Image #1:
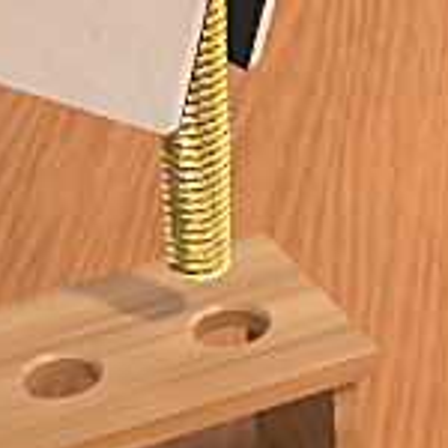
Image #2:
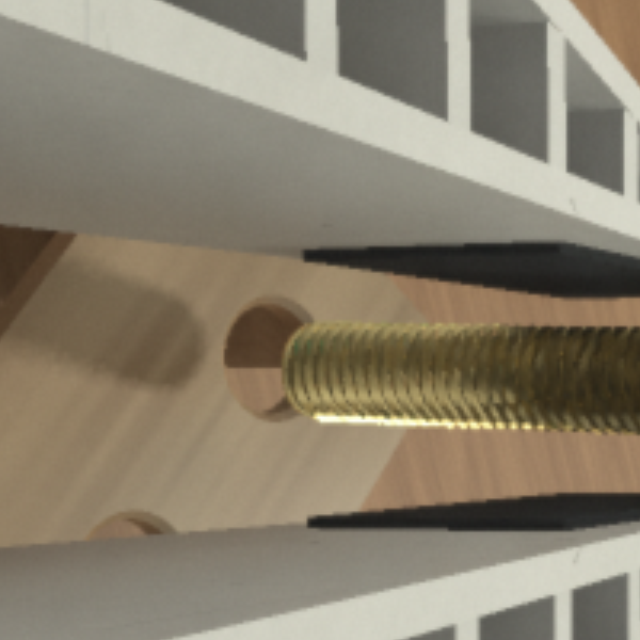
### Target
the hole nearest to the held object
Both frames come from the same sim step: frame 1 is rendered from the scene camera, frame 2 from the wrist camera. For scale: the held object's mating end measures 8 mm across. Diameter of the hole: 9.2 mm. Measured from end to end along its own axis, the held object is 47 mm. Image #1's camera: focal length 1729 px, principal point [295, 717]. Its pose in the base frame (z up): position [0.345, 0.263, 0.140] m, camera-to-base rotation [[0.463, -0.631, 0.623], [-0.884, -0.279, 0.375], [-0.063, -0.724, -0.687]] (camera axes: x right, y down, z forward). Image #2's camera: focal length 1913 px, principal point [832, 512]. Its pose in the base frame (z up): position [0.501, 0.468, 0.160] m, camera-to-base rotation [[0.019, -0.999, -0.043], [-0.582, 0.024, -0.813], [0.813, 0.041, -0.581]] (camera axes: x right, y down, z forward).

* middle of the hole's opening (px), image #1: [228, 324]
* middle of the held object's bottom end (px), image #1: [198, 264]
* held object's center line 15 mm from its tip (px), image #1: [194, 150]
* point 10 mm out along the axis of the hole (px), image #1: [221, 251]
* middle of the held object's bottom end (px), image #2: [314, 370]
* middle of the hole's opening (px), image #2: [275, 358]
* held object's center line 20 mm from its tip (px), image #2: [509, 377]
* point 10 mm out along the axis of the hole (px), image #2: [355, 358]
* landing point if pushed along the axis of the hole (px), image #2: [248, 370]
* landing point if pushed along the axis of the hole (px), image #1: [205, 324]
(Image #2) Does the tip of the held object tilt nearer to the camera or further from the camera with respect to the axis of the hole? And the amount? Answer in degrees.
5° nearer
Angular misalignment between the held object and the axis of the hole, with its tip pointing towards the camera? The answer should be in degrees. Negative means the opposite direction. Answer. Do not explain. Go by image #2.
5
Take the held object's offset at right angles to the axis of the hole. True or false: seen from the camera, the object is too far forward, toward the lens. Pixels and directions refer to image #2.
True
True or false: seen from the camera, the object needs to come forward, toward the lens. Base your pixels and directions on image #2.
False
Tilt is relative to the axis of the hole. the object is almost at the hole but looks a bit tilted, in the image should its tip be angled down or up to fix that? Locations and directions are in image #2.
its tip should be angled down.
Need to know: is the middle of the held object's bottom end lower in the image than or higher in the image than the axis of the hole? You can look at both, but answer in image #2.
lower
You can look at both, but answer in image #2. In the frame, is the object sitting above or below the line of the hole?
Below
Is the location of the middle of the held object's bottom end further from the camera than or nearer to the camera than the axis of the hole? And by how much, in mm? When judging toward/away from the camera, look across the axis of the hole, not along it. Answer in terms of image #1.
0.5 mm further
